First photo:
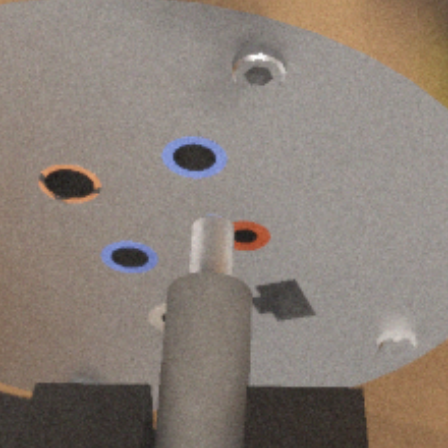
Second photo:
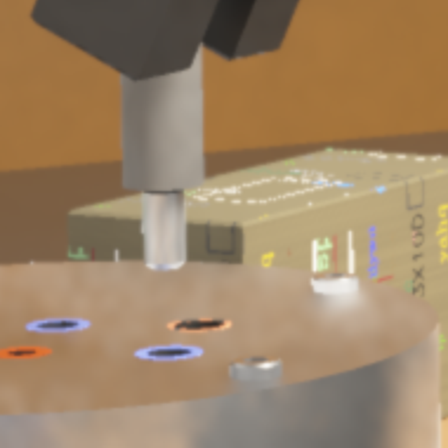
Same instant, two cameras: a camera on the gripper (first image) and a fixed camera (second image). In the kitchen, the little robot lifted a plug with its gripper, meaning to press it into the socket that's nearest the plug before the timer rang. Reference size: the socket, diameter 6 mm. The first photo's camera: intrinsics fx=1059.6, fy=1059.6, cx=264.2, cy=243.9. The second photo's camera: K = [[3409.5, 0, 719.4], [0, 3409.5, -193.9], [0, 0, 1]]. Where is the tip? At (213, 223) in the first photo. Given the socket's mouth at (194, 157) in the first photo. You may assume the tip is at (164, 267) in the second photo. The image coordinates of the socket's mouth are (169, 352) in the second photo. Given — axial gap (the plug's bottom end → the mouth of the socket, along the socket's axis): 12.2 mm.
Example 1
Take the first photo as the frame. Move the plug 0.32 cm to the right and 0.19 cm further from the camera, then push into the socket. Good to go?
Not yet. That move goes the wrong way. Shift the plug 0.32 cm to the left and 0.19 cm further from the camera. Then slide it straight in.
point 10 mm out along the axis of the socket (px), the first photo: (190, 216)
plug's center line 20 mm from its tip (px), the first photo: (206, 358)
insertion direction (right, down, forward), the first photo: [0.02, -0.83, 0.56]
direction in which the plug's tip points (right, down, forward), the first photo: [0.02, -0.83, 0.56]
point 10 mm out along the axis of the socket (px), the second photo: (168, 278)
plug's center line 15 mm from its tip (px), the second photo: (162, 155)
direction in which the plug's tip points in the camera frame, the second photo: [0.01, 1.00, 0.04]
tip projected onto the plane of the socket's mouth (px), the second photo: (166, 358)
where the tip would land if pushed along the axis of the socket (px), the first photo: (218, 150)

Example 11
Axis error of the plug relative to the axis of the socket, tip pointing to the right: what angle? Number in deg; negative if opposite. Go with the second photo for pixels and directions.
0
